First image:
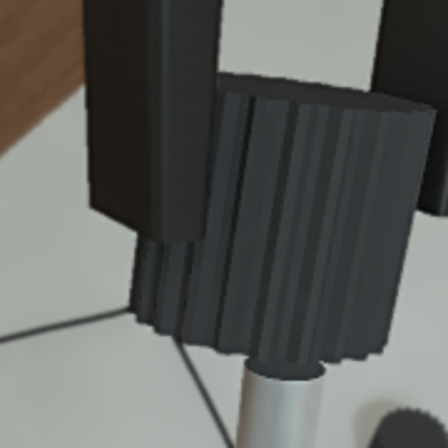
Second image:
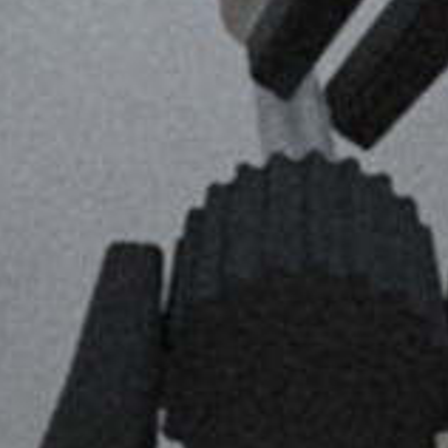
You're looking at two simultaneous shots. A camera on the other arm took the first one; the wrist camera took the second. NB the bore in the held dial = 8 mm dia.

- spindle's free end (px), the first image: (284, 366)
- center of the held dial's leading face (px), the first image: (256, 323)
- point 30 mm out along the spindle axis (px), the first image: (327, 23)
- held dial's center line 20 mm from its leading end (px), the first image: (292, 106)
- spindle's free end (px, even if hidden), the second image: (309, 207)
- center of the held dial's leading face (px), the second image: (304, 269)
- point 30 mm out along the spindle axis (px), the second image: (342, 375)
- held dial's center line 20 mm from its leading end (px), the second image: (304, 385)
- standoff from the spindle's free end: 2 mm
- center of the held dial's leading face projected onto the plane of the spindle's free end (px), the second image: (302, 257)
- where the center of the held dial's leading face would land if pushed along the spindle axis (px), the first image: (254, 347)
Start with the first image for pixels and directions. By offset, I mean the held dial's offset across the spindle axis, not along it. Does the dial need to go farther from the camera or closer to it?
Closer to the camera, by 4 mm.
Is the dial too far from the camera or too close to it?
Too far from the camera, by 4 mm.
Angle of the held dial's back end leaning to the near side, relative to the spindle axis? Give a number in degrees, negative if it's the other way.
-4
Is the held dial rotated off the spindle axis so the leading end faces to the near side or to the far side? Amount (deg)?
near side, 4°
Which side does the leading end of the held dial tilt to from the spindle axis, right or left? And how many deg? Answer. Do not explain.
left, 3°
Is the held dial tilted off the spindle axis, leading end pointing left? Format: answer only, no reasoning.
yes
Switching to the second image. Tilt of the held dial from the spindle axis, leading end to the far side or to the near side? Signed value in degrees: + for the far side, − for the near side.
0
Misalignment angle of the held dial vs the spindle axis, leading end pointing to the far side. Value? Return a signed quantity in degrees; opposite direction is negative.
0
